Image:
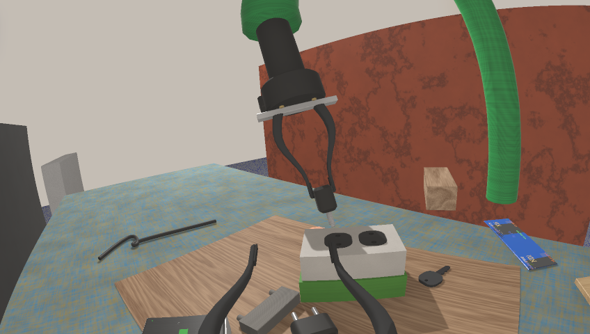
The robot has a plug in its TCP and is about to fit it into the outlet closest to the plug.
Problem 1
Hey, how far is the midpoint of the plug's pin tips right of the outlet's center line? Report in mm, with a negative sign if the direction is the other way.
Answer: -5.5

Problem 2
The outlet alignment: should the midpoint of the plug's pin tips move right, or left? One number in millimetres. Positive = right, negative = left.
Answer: 5.5

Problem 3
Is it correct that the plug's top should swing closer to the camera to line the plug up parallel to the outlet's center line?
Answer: yes

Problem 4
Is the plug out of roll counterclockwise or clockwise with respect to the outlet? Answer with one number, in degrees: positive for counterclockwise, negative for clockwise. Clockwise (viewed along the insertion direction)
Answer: 8

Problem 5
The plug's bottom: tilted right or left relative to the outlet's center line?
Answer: right

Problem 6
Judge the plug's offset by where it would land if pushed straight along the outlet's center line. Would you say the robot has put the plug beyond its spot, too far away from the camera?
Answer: Yes
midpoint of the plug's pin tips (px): (332, 225)
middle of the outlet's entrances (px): (338, 239)
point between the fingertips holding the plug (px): (323, 195)
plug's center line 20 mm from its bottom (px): (326, 206)
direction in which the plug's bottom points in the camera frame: [0.28, 0.96, -0.09]
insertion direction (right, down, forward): [0.08, 0.98, 0.20]
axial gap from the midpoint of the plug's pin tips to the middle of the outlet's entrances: 14.1 mm
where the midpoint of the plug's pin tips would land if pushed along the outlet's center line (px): (332, 237)
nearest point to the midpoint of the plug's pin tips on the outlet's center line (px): (337, 227)
